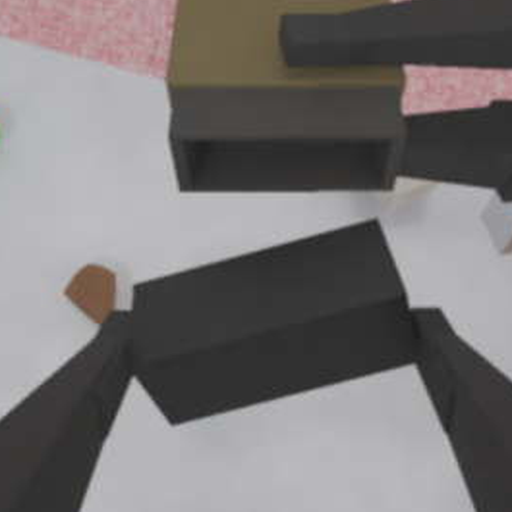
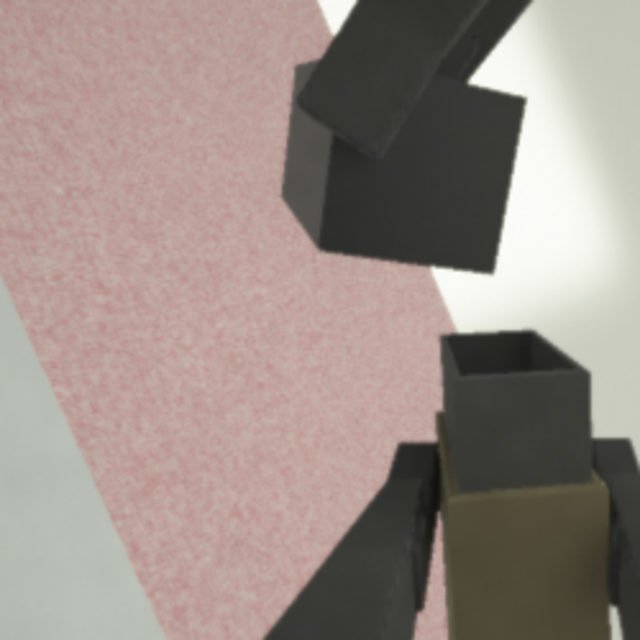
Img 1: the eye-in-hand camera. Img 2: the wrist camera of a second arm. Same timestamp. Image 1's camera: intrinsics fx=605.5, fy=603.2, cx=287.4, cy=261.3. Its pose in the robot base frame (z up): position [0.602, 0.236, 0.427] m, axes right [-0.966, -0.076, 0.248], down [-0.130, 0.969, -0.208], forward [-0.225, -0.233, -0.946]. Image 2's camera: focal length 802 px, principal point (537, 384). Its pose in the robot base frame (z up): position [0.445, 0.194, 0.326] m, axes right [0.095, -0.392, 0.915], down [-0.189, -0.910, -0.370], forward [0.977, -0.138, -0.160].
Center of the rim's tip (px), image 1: (287, 165)
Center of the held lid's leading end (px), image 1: (267, 285)
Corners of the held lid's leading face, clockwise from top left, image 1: (132, 283), (377, 216), (389, 286), (171, 344)
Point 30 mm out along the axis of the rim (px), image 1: (290, 276)
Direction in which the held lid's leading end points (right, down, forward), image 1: [-0.14, -0.68, 0.72]
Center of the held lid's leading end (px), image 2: (371, 231)
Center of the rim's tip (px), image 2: (501, 349)
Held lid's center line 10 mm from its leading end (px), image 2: (380, 168)
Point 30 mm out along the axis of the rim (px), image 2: (493, 160)
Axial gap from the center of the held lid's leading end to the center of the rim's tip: 19.7 mm
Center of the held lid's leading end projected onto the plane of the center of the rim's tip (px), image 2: (379, 352)
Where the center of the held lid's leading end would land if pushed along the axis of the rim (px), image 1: (267, 219)

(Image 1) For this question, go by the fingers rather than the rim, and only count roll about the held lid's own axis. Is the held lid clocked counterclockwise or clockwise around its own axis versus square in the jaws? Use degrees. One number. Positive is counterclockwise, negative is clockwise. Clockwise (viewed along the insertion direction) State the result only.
+14

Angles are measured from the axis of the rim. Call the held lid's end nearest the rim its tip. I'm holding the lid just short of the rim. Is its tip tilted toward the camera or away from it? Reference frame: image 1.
Away from the camera.

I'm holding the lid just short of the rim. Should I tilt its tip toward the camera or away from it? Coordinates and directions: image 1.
Toward the camera.

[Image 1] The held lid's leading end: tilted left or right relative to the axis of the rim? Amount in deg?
7 degrees left

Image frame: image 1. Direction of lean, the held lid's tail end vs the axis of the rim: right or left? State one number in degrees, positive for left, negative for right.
-7

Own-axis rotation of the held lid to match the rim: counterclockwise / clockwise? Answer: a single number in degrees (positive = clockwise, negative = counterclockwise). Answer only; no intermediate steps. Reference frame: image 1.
+13

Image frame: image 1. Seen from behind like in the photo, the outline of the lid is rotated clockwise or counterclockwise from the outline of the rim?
counterclockwise

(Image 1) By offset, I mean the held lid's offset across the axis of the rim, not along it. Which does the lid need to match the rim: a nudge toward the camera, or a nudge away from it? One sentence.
It needs a nudge toward the camera.

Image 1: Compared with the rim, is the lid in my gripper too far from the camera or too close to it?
It's too far from the camera.

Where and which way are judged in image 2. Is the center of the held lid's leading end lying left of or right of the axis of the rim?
Left

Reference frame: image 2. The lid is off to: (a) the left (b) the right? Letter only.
a
